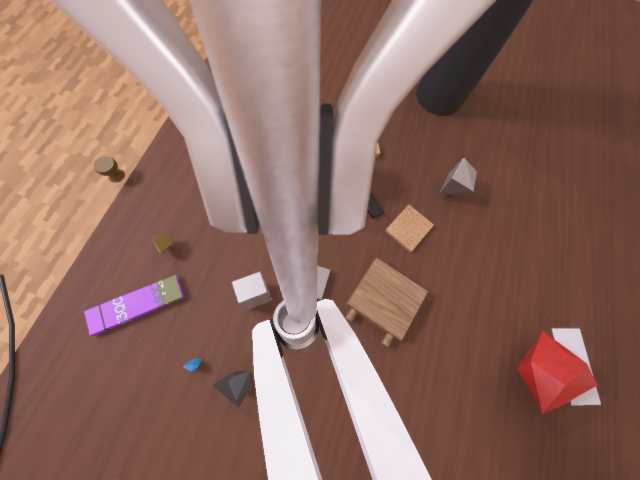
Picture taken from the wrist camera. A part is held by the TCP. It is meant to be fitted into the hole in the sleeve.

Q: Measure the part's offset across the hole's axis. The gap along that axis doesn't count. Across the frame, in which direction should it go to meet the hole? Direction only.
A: left
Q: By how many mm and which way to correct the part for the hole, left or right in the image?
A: 2.9 mm left
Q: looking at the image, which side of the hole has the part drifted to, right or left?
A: right
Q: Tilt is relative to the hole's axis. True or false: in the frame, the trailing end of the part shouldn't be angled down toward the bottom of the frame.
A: False
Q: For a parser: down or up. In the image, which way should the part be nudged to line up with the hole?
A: down
